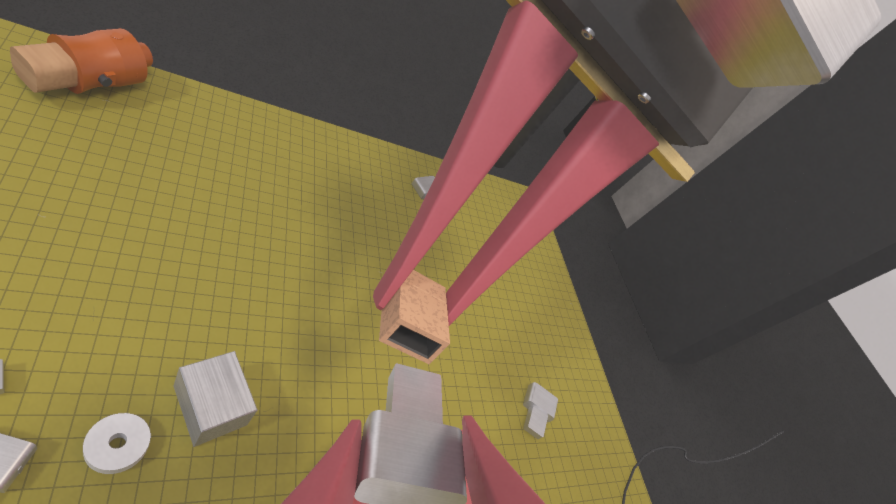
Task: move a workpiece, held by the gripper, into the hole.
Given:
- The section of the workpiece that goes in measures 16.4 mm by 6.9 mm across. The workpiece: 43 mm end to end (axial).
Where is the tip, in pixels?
[414, 375]

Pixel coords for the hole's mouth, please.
[414, 342]

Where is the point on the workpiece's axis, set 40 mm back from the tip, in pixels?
[411, 488]

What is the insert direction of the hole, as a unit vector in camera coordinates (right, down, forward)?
[-0.06, -0.56, 0.83]

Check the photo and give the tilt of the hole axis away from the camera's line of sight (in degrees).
45.0°

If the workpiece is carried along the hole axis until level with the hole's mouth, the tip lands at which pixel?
[414, 338]

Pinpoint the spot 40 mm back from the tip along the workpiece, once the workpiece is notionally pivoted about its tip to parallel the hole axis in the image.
[414, 490]

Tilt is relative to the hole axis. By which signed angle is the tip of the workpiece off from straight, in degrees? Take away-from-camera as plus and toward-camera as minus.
+1.7°

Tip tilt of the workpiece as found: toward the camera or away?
As found, the tip is tilted 1.7° away from the camera.

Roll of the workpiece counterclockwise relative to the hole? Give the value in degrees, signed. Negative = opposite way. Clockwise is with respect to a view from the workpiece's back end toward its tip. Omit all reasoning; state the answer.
14.8

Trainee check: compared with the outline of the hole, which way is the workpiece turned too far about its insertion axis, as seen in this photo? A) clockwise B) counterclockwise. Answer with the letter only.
B

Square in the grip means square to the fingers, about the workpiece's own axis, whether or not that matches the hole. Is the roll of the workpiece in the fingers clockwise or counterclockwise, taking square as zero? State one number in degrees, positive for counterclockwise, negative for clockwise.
-20.6

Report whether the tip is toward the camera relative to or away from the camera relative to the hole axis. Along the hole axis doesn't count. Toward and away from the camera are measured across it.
Toward

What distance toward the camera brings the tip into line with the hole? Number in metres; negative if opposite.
-0.002

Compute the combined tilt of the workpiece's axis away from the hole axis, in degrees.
2.1°
